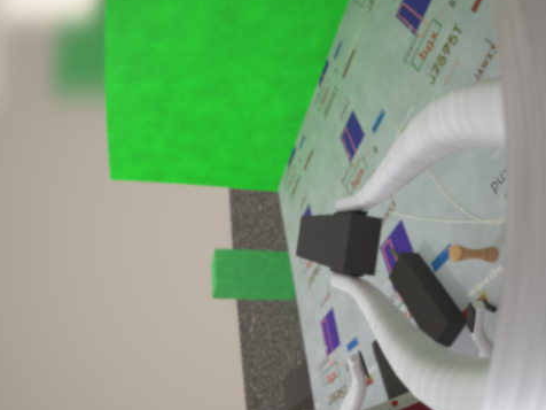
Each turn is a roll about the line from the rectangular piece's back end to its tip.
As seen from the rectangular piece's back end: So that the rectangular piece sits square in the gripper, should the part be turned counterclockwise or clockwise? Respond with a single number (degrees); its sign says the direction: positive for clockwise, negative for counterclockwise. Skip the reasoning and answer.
-4
